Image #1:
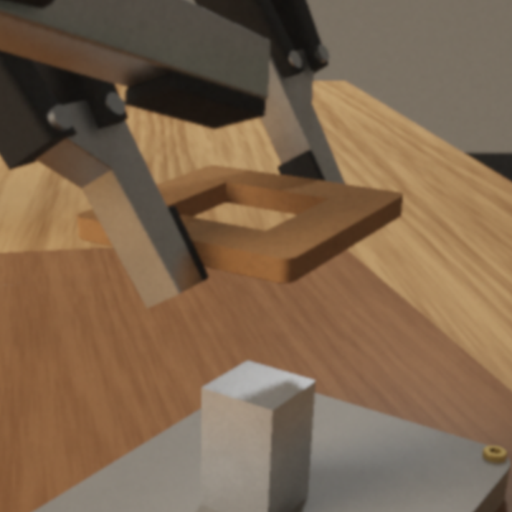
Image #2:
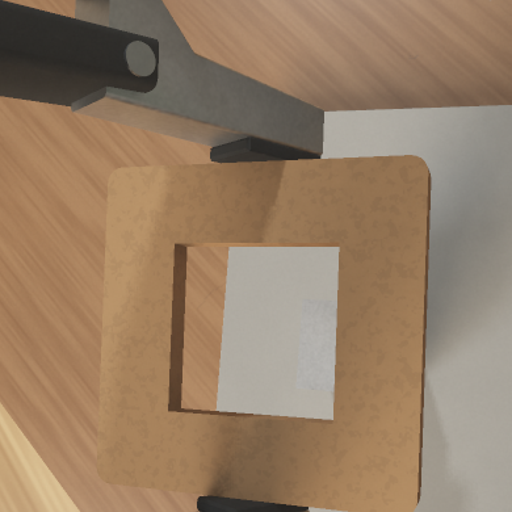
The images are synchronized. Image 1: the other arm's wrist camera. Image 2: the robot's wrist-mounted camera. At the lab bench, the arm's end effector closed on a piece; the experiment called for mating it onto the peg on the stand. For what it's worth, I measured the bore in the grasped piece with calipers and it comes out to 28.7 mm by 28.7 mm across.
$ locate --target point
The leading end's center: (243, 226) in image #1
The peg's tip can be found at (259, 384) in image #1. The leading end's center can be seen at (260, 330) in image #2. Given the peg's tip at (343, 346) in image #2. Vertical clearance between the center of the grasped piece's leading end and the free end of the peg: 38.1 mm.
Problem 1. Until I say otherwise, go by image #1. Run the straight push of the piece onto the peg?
Not yet. Move the piece 4.9 mm to the right and 4.6 mm nearer to the camera. Then push it straight on.
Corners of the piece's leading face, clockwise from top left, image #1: (73, 238), (211, 183), (405, 214), (289, 286)
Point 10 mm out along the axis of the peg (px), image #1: (260, 346)
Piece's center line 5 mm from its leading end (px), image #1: (244, 205)
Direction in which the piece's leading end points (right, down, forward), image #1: [0.02, 0.90, 0.43]
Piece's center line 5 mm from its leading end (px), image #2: (251, 330)
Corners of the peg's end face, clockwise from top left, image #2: (302, 299), (392, 303), (385, 396), (295, 388)
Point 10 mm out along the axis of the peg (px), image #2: (333, 345)
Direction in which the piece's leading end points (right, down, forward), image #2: [0.31, 0.02, 0.95]
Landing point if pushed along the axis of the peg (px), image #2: (314, 338)
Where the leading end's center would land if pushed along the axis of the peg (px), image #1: (239, 375)
